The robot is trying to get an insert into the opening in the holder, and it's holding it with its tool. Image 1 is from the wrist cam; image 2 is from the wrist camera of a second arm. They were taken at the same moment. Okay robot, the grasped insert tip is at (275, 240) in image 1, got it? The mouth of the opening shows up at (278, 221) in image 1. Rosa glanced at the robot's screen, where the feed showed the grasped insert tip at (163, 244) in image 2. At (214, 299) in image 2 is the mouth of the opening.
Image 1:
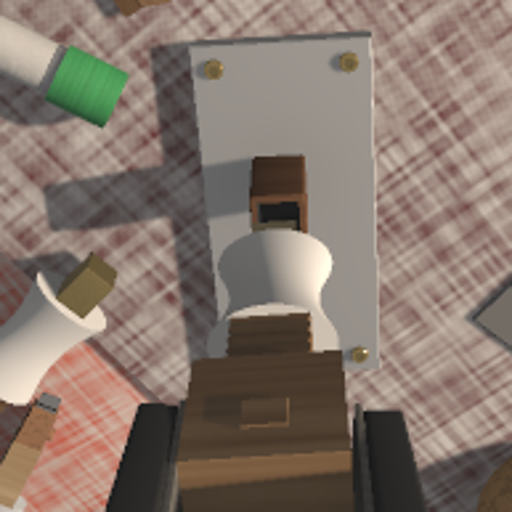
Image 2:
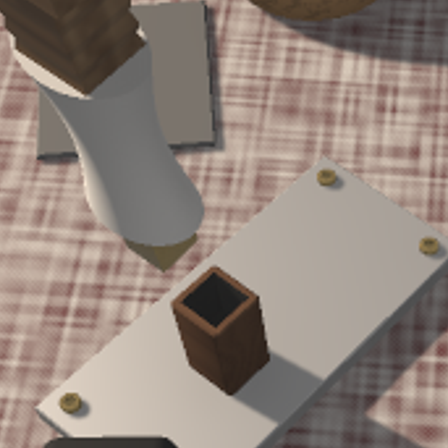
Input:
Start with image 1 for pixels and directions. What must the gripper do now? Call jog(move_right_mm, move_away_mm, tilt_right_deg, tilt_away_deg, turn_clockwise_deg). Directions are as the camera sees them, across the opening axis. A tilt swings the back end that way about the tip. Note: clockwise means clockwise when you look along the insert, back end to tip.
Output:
jog(0.6, 7.8, 0, 5, 1)
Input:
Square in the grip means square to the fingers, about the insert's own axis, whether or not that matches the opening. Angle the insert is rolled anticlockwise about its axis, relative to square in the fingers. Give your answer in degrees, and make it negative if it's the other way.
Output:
6
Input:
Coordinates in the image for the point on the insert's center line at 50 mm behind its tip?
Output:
(272, 358)
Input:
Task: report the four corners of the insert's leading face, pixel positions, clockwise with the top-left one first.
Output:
(253, 223), (294, 220), (297, 257), (257, 260)
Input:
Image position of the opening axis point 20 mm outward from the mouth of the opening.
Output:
(277, 263)
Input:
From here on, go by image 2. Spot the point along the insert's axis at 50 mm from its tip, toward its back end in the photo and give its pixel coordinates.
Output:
(68, 18)
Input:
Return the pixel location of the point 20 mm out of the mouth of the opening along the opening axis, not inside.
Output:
(198, 233)
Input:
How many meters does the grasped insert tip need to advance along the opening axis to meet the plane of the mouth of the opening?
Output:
0.024 m
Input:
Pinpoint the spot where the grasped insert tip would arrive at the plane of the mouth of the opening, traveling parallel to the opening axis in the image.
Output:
(186, 324)
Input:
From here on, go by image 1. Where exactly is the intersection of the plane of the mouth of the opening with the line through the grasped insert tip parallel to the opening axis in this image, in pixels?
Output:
(277, 190)
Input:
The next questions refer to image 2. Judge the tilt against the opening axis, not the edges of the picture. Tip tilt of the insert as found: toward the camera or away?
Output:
As found, the tip is tilted 2° away from the camera.
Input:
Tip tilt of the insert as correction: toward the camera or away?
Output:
As correction, the tip should be tilted 2° toward the camera.
